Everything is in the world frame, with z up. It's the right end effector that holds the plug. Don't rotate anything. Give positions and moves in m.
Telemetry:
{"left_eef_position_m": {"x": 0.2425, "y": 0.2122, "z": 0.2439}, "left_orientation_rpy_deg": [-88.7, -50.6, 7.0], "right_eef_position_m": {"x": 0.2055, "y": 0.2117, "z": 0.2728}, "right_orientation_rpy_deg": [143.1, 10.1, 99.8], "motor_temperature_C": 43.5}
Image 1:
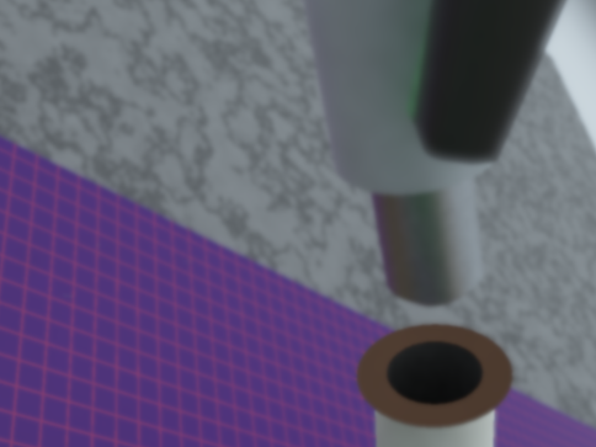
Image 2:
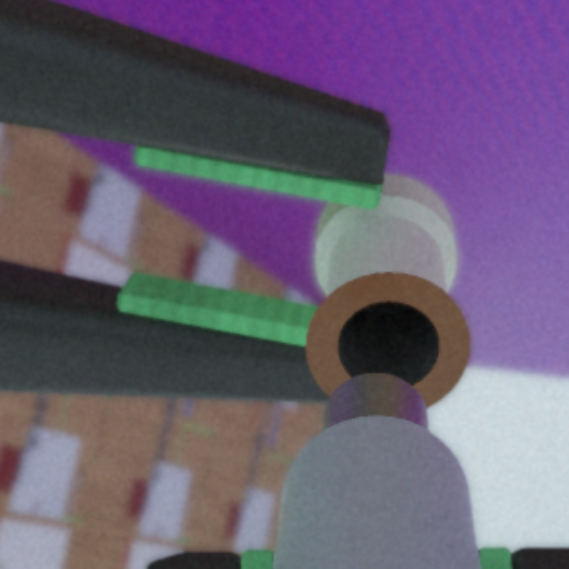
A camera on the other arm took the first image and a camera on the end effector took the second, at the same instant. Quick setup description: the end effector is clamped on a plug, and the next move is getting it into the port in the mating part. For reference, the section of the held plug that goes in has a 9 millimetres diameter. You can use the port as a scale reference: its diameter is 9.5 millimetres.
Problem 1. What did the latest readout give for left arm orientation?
[-88.7, -50.6, 7.0]
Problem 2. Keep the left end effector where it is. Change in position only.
{"x": 0.0000, "y": 0.0000, "z": 0.0000}
